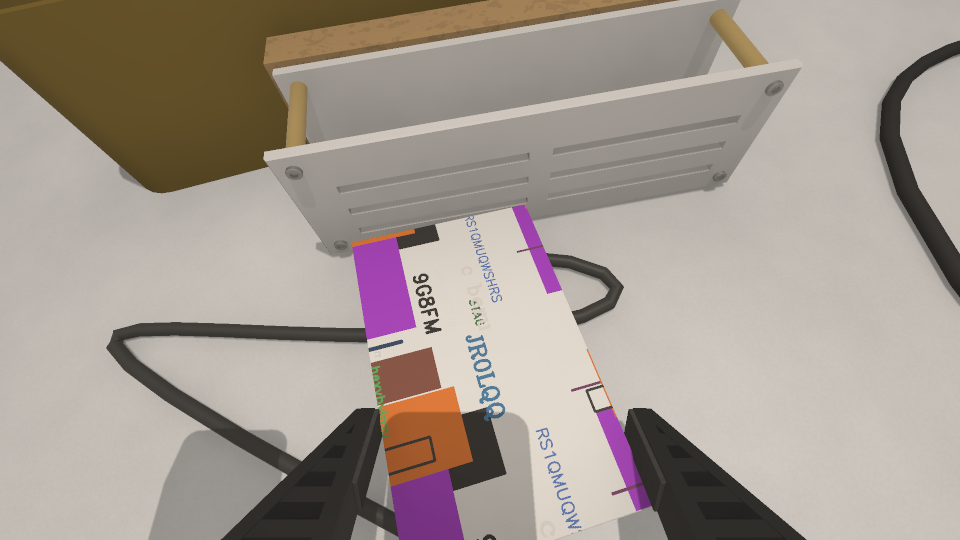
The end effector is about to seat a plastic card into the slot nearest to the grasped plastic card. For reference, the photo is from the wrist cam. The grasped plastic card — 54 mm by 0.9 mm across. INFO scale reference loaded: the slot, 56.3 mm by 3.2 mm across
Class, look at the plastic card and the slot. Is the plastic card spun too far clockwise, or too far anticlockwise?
clockwise
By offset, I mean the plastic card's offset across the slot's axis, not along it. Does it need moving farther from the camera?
No.
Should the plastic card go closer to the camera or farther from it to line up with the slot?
Closer
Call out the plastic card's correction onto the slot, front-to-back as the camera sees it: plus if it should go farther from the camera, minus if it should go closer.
-2 mm
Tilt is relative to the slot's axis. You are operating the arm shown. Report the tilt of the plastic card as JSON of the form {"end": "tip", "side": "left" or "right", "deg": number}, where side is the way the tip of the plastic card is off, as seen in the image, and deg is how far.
{"end": "tip", "side": "left", "deg": 6}
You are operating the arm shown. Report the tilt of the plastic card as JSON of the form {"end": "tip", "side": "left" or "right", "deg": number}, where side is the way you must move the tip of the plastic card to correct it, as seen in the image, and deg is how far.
{"end": "tip", "side": "right", "deg": 6}
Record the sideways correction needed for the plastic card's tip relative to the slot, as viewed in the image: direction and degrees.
Right, 6°
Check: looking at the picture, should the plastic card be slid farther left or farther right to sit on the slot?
Farther right
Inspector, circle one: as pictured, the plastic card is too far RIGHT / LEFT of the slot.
Left
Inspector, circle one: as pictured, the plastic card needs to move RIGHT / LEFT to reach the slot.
Right
